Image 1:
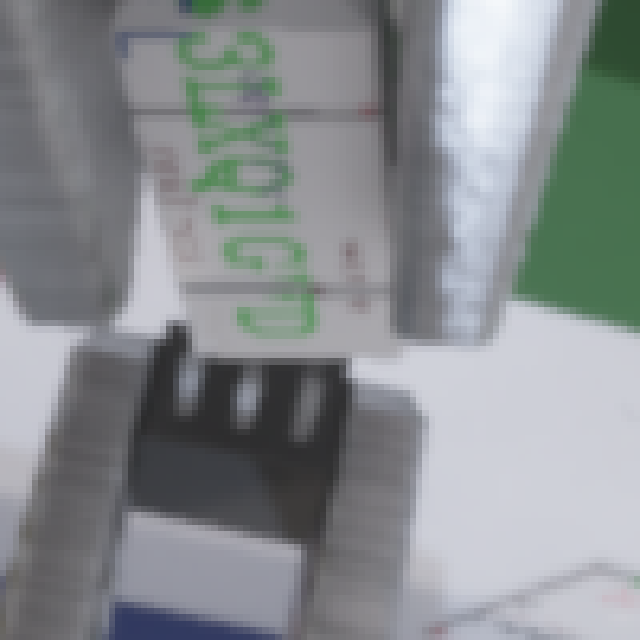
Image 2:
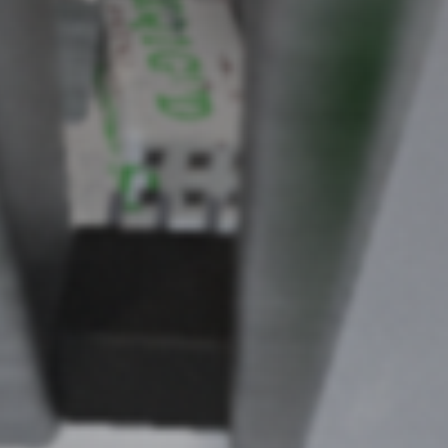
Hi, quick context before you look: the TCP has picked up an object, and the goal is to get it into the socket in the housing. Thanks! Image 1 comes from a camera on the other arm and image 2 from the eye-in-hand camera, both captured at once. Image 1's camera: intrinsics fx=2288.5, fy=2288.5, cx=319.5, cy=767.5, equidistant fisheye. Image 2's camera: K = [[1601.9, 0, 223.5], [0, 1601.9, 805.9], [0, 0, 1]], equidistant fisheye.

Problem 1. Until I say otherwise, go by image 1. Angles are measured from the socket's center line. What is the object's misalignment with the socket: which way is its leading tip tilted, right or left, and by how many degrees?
Right, 11 degrees

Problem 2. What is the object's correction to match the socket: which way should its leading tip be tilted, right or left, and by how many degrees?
Left, 11 degrees

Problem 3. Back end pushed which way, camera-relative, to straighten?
Toward the camera.

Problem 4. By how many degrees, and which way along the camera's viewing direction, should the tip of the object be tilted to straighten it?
4° away from the camera

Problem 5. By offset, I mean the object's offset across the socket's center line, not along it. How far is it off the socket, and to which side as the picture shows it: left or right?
3.1 mm to the left
